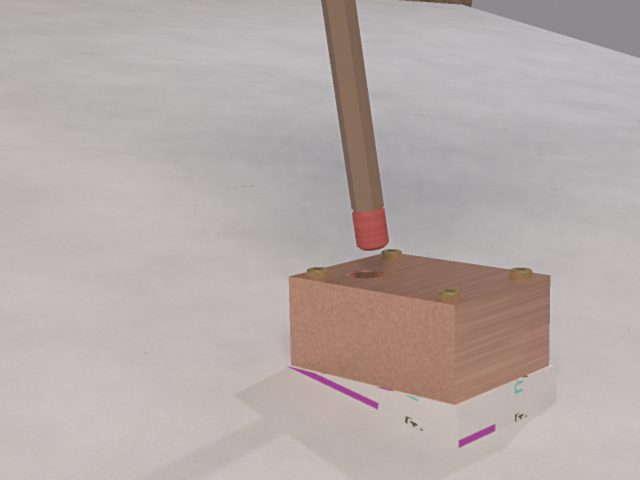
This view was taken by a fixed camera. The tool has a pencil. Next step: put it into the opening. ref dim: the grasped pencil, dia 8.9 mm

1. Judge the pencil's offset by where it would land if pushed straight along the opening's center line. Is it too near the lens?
No
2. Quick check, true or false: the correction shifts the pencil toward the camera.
True
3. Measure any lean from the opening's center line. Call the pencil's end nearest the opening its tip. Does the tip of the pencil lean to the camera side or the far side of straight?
It leans to the far side, by 5.7°.
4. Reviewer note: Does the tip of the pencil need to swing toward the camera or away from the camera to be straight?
The tip needs to swing 5.7° toward the camera.
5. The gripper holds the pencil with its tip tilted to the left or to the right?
The tip is tilted to the right.
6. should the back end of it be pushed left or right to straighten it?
right
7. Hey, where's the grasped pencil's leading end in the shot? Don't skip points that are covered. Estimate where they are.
(373, 247)
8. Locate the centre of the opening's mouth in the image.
(365, 274)
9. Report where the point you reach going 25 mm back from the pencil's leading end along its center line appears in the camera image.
(360, 156)
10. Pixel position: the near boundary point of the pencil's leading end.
(373, 250)
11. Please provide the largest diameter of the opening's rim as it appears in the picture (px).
36
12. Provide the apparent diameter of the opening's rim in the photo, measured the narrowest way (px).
7
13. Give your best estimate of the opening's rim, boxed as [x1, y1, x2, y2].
[348, 270, 383, 278]
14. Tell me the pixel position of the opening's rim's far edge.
(365, 270)
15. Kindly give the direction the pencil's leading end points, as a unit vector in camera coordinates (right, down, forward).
[0.15, 0.95, 0.27]
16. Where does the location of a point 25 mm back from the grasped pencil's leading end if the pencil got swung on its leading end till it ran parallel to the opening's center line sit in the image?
(372, 154)
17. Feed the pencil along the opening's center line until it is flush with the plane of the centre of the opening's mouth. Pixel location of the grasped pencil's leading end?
(373, 270)
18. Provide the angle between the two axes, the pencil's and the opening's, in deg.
9.0
